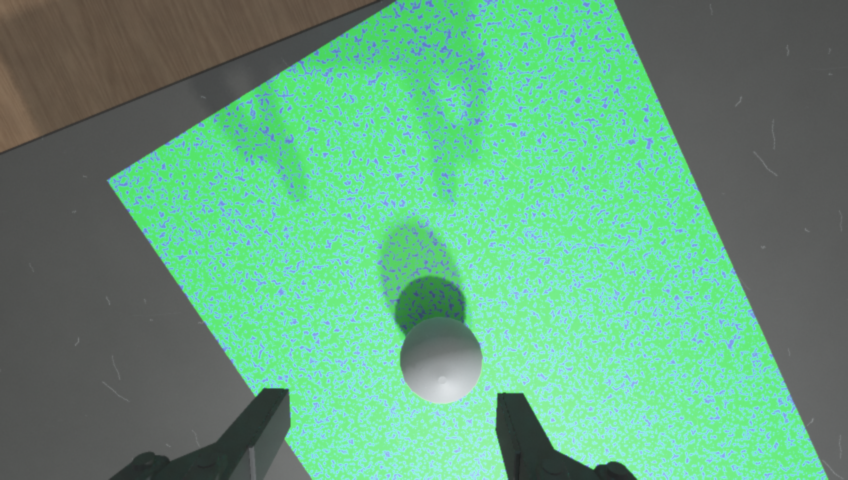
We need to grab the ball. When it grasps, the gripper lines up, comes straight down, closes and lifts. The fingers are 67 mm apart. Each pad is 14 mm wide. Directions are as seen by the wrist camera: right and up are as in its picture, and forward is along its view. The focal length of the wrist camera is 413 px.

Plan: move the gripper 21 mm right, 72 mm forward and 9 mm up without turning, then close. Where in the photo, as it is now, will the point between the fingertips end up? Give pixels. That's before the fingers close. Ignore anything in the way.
(444, 331)

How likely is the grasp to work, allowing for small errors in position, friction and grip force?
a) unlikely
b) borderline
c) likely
b

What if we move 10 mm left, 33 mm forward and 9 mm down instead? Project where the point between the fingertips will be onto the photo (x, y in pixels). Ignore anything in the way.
(374, 397)

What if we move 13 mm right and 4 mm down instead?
(432, 422)

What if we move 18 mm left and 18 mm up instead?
(338, 354)

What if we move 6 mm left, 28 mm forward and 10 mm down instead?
(382, 407)

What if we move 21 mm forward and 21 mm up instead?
(397, 330)

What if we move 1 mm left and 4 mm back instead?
(389, 414)

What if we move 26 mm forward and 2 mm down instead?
(398, 386)

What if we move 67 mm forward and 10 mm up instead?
(403, 333)
